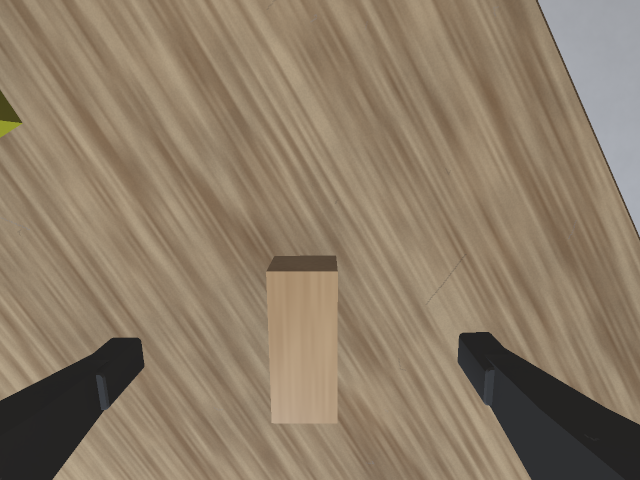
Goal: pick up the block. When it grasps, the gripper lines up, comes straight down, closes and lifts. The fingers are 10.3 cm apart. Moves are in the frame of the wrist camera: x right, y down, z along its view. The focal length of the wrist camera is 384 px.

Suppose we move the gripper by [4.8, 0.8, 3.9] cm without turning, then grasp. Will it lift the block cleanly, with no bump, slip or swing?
No.

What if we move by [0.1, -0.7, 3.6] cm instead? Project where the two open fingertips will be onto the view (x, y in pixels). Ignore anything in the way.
[185, 310] and [429, 306]

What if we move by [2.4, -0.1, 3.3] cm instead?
[236, 327] and [486, 323]

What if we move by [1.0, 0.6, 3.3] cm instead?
[204, 343] and [453, 340]

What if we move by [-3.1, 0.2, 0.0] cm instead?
[50, 360] and [363, 355]

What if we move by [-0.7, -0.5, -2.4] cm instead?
[75, 362] and [463, 357]

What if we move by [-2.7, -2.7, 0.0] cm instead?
[61, 269] and [374, 264]

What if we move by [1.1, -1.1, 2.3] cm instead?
[198, 308] and [464, 303]
